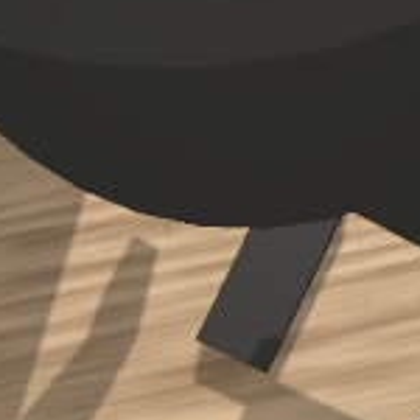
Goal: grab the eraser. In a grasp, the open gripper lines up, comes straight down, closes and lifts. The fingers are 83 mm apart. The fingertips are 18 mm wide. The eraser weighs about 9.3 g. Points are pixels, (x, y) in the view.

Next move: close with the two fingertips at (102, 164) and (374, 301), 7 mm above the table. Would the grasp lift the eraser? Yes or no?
Yes
